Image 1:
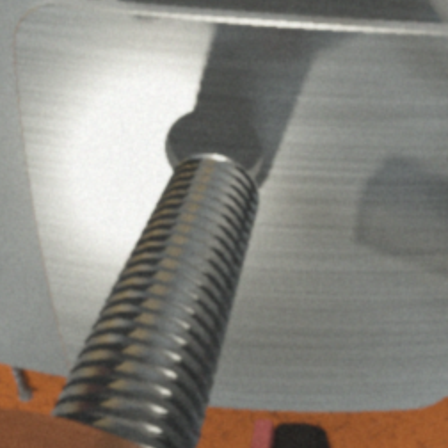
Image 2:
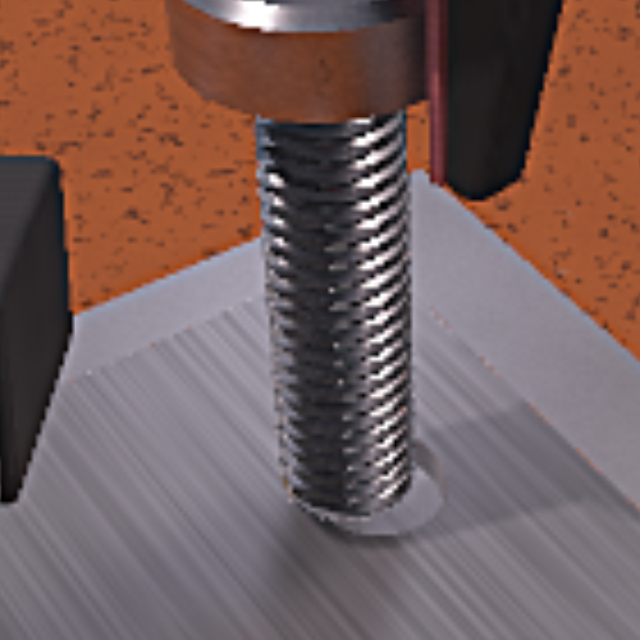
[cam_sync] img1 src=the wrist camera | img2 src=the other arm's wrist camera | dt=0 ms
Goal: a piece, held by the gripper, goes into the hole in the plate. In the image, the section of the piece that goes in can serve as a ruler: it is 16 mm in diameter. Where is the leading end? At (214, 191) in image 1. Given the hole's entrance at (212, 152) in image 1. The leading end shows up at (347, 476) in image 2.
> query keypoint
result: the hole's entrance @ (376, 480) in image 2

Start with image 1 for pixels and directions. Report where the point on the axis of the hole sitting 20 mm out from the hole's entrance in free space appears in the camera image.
(196, 219)
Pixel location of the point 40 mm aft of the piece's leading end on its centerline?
(146, 370)
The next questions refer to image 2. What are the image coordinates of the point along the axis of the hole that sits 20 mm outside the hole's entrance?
(385, 362)
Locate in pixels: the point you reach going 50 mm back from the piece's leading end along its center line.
(329, 116)
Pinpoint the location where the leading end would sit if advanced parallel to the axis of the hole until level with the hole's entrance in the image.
(346, 502)
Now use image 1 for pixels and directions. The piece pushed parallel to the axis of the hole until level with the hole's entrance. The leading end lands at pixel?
(217, 177)
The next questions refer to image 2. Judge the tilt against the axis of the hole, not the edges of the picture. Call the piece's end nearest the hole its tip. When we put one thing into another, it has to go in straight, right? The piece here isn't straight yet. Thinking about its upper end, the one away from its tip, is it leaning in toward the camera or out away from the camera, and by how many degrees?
Out away from the camera, 4 degrees.
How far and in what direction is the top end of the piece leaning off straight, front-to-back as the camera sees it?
4° away from the camera
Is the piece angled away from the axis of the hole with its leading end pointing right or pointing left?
Right
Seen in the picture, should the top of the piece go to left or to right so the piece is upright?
right
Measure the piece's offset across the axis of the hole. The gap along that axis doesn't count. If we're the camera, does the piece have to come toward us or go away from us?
away from us
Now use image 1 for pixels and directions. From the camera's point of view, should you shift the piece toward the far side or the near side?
The near side
